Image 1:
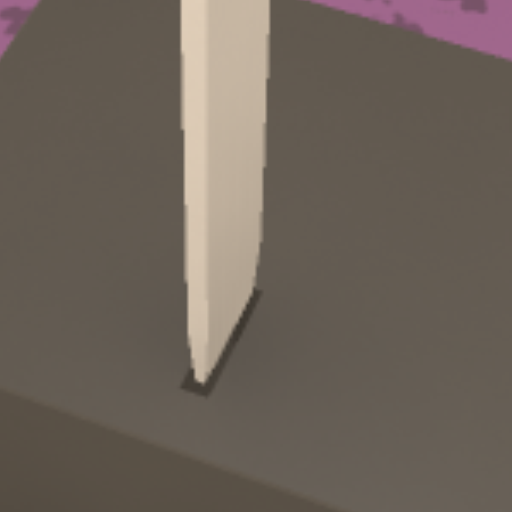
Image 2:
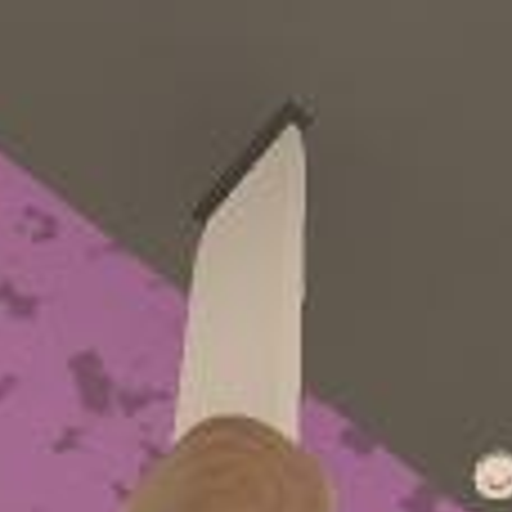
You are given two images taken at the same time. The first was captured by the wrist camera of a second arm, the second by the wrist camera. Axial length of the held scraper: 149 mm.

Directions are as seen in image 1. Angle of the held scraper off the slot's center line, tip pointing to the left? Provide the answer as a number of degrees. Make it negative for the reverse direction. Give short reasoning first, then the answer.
Tip at (224,335)
30 mm back along its center line: (226,117)
If it were straight, that would be at (227,117)
The difference has a component of 0.2 px to the left
At about 12.05 px/mm, that's 0.2 / 12.05 = 0.0 mm
Its tail end leans asin(0.0 / 30) = 0° that way
Answer: 0
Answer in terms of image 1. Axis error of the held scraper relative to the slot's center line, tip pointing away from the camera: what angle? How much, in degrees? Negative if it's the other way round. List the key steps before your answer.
If it were straight, the held scraper would be seen about 37° from end-on
It's seen about 37° from end-on
Its tail end leans 37 - 37 = 0°
Answer: 0
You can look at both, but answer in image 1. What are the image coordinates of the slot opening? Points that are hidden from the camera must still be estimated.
(222,338)
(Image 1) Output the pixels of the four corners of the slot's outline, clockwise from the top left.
(235,282), (263,291), (208,398), (179,387)
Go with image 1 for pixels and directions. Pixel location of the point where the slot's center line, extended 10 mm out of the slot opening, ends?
(222,275)
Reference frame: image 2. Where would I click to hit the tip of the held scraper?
(252,175)
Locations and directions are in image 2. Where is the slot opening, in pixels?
(251,168)
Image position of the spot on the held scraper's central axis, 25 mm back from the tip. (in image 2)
(243,291)
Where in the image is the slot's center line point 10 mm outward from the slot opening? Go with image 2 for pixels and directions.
(247,210)
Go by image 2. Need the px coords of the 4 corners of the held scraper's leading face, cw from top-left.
(291,122), (299,129), (214,227), (206,221)
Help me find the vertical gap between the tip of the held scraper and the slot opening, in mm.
1.0
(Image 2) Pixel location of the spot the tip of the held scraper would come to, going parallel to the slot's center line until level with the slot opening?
(252,171)
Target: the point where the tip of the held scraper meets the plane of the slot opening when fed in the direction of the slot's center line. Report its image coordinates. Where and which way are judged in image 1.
(224,341)
